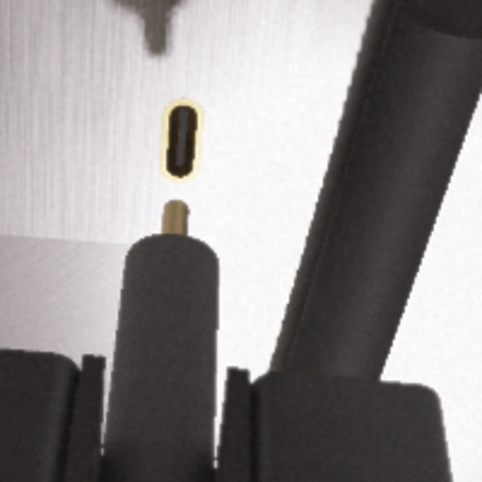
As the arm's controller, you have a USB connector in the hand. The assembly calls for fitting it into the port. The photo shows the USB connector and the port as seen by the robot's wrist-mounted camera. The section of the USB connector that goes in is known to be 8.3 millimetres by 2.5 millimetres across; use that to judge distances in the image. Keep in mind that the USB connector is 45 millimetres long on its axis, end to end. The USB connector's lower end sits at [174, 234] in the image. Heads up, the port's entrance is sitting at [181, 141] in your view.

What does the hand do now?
It's lined up and straight, so push it straight in.
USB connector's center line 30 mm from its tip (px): [157, 462]
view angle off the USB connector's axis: 35.0°
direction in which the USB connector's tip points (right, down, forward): [0.12, -0.59, 0.80]
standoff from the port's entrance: 17 mm
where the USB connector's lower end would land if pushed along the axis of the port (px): [181, 140]
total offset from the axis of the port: 0 mm
